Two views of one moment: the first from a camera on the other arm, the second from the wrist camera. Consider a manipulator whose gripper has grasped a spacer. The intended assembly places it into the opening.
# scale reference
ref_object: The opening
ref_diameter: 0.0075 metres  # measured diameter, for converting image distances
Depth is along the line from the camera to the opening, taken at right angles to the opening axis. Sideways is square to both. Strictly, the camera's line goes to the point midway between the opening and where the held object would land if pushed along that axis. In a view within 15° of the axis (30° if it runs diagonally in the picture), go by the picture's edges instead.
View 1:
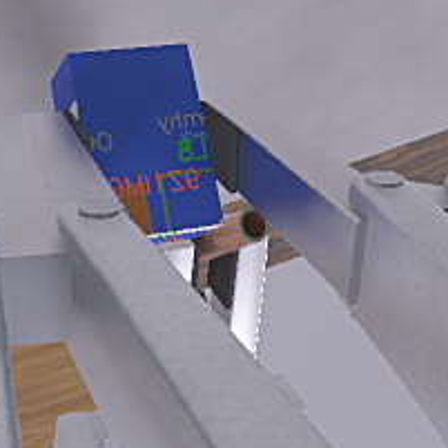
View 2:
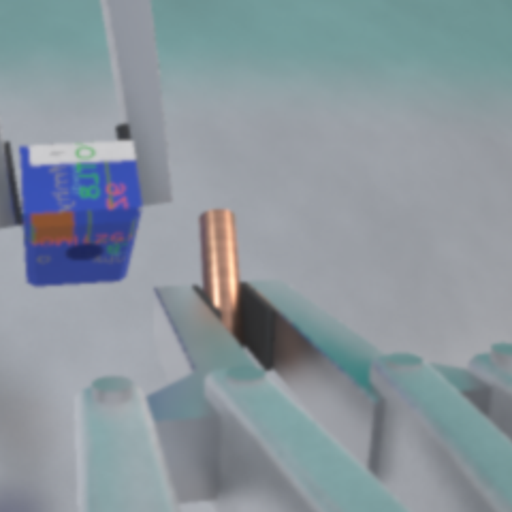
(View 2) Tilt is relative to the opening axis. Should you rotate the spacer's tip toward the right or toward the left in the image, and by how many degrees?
Toward the left, 6°
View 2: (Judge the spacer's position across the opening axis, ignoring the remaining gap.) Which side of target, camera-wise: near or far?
Near.
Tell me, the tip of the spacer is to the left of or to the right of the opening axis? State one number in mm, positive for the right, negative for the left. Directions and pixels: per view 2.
25
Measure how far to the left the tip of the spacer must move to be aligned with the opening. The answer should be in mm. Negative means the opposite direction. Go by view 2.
25
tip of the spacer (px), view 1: (254, 224)
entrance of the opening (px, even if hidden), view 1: (124, 173)
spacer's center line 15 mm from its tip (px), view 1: (216, 239)
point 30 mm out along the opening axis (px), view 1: (84, 206)
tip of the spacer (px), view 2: (217, 217)
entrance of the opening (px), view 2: (84, 252)
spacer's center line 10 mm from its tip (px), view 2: (220, 268)
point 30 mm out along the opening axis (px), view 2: (99, 405)
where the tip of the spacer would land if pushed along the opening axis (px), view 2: (216, 215)
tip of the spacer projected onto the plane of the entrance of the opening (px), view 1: (255, 223)
